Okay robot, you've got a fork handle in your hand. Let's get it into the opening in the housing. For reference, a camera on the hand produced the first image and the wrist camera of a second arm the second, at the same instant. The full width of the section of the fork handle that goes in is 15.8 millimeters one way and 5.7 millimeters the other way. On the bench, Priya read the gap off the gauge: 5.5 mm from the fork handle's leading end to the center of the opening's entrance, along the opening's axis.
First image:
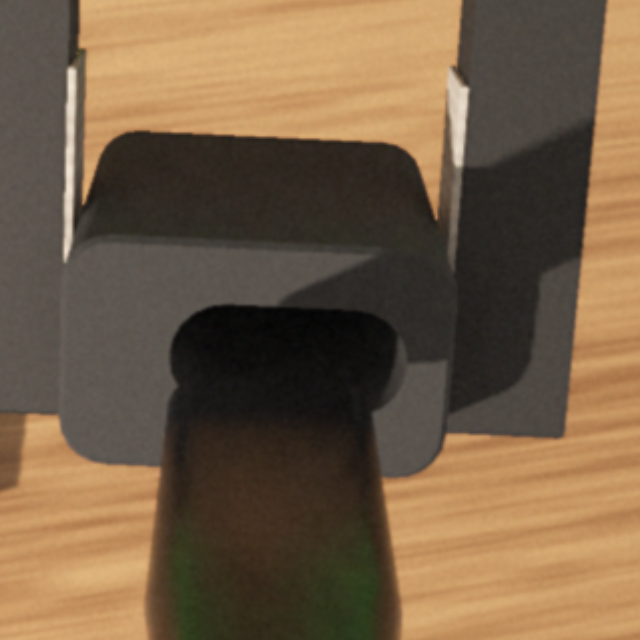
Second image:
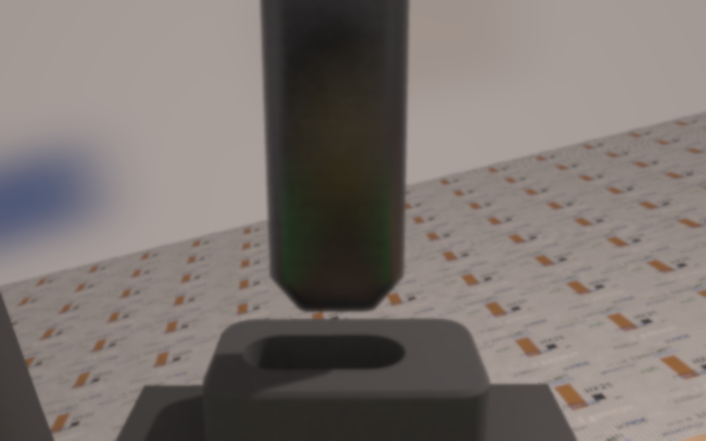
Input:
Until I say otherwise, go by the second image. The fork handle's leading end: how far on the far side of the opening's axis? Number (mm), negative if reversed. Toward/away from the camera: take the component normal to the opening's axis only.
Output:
0.8
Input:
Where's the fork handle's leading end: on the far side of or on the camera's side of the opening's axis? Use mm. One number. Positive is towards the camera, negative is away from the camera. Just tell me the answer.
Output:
-0.8
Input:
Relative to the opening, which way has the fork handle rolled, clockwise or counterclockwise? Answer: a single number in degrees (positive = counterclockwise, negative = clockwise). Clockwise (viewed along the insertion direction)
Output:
0
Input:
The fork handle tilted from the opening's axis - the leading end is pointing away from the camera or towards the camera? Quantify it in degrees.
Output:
0°
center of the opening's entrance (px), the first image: (288, 361)
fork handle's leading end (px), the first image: (269, 394)
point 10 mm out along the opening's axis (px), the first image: (290, 407)
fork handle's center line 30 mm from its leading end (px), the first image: (272, 570)
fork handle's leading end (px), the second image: (337, 306)
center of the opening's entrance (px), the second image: (324, 351)
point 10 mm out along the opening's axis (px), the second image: (323, 272)
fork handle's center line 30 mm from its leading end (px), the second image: (335, 45)
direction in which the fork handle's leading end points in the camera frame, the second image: [0.00, 0.96, 0.27]
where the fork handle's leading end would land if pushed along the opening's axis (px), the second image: (337, 348)
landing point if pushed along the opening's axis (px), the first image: (269, 370)
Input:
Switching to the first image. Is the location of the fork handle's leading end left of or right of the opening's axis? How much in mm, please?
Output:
left, 1.6 mm
